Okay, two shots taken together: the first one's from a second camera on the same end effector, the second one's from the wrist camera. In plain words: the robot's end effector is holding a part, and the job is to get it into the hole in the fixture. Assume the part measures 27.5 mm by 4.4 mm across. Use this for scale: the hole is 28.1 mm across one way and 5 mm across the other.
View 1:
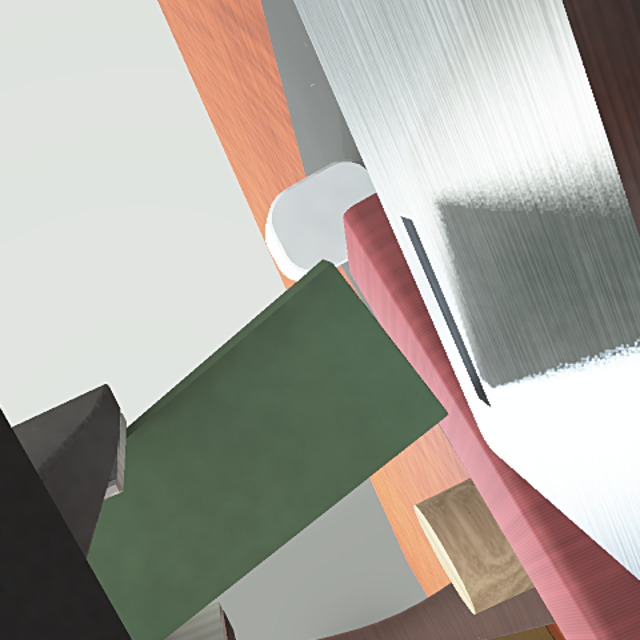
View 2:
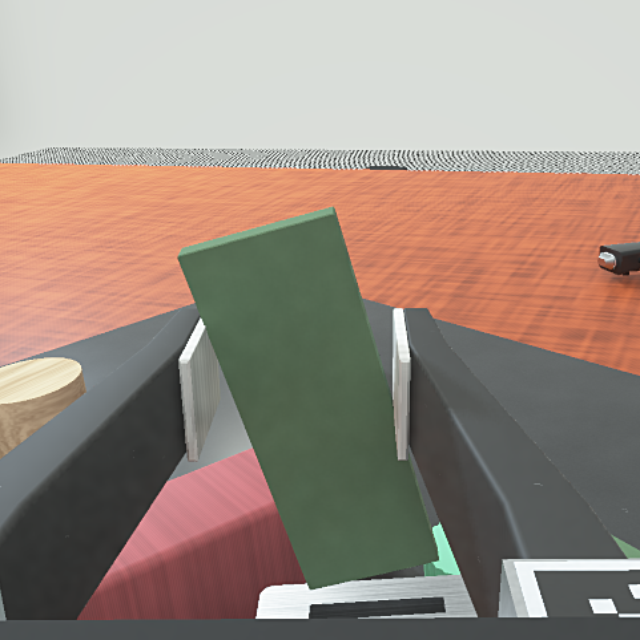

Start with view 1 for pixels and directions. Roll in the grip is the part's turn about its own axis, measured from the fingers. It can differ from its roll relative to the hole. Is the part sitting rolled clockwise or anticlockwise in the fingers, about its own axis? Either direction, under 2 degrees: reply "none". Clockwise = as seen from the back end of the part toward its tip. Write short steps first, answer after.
Across its tip, its midline runs from [327, 260] to [443, 409]
Square in the fingers, that would run from [328, 260] to [443, 409]
So it's rolled about 1° anticlockwise
=> none

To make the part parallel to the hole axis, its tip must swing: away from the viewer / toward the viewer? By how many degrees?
Away, 1 degree

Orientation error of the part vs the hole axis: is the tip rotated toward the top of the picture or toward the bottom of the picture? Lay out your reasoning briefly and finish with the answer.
Tip at [387, 337]
50 mm back along its center line: [113, 563]
If it were straight, that would be at [72, 503]
The difference has a component of 71.9 px toward the bottom of the picture
At about 6.83 px/mm, that's 71.9 / 6.83 = 10.5 mm
Its back end leans asin(10.5 / 50) = 12° that way, so its tip points toward the top of the picture
=> Up

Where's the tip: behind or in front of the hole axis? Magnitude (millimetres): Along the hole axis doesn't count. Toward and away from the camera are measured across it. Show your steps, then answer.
View 1: tip at [387, 337], hole at [447, 314]
View 2: tip at [374, 569], hole at [376, 608]
Let g be the gap along the axis, d the offset away from view 1's camera, and s the offset downward in view 1
s ≈ -1.0 mm
In view 1 it looks 8.0 mm out along the axis: 0.98 g + 0.21 d = 8.0
In view 2 it looks 7.8 mm out along the axis: 0.77 g + 0.61 d - 0.2 s = 7.8
Solving: g = 7.5 mm, d = 3.0 mm
=> Behind, 3.0 mm

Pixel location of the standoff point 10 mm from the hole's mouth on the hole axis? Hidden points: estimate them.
[377, 351]

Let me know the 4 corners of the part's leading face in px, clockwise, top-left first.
[323, 258], [332, 262], [449, 414], [437, 405]

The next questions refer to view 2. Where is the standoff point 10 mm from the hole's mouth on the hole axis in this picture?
[373, 568]

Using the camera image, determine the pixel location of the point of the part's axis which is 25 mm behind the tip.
[340, 472]

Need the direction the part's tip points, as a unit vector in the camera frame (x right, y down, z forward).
[0.27, 0.86, 0.43]

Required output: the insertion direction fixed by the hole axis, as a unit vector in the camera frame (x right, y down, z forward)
[0.07, 0.92, 0.39]

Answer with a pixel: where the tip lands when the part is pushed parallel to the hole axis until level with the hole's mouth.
[376, 598]

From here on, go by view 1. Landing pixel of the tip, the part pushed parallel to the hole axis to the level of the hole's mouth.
[439, 310]
